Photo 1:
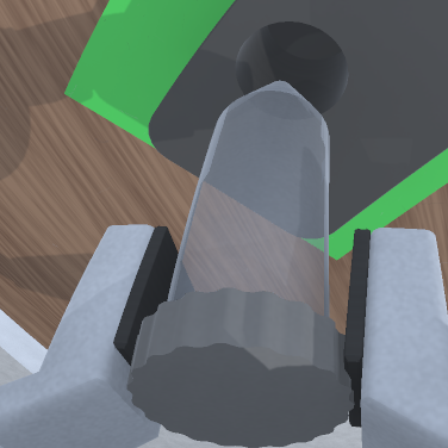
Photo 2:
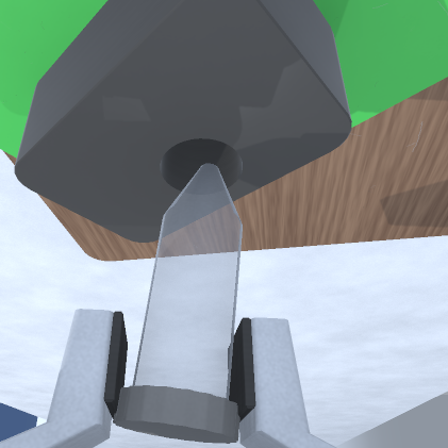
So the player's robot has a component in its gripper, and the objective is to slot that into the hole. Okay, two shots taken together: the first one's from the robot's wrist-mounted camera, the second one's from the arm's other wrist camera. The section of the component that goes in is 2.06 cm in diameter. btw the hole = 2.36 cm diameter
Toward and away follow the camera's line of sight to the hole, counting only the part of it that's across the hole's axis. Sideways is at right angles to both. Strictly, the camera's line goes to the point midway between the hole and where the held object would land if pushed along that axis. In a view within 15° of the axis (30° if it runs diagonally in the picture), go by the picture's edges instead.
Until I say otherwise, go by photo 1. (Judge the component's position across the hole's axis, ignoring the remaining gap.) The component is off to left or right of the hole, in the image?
Left
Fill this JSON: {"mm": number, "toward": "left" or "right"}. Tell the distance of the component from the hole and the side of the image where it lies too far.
{"mm": 0.7, "toward": "left"}
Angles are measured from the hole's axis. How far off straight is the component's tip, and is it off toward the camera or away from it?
3°, away from the camera
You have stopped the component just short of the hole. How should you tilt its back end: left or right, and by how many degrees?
Left, 5°
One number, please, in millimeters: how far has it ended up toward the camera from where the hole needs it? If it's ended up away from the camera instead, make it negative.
-3.5 mm
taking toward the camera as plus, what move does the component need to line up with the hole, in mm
+3.5 mm
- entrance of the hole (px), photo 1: (291, 73)
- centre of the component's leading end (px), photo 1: (280, 91)
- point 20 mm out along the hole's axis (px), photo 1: (271, 124)
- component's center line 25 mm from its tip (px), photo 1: (267, 162)
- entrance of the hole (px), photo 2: (201, 169)
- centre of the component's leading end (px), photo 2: (209, 169)
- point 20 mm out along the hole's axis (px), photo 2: (200, 227)
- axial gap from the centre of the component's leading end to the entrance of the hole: 2.7 mm
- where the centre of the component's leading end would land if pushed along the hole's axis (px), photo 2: (209, 162)
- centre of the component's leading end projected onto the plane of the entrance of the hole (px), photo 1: (282, 85)
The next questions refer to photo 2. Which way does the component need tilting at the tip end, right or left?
Left
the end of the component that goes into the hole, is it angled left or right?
right
